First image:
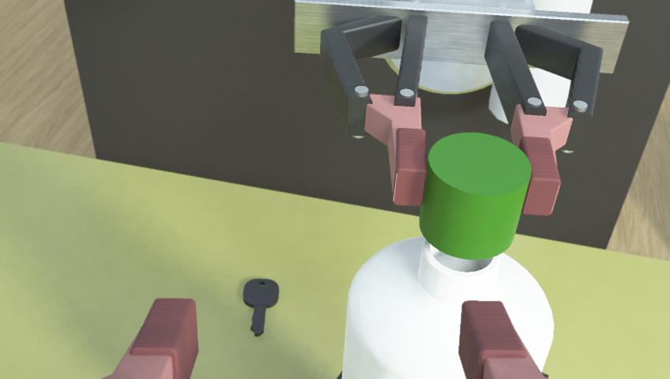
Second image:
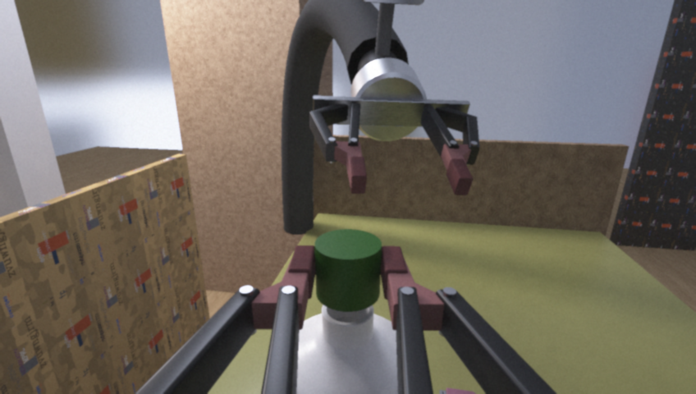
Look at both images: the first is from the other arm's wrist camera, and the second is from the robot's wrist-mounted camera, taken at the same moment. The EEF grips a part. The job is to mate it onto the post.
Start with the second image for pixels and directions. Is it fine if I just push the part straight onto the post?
Yes. It's lined up and straight, so slide it straight on.
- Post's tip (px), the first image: (461, 249)
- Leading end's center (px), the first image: (466, 226)
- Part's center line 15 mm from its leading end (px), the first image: (473, 190)
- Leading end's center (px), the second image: (347, 292)
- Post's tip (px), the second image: (347, 308)
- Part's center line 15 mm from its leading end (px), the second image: (348, 264)
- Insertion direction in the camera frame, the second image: [-0.01, 0.94, 0.33]
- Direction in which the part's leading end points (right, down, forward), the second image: [-0.01, 0.94, 0.33]
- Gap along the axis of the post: 9 mm
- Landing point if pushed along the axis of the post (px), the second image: (347, 309)
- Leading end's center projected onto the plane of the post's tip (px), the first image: (461, 248)
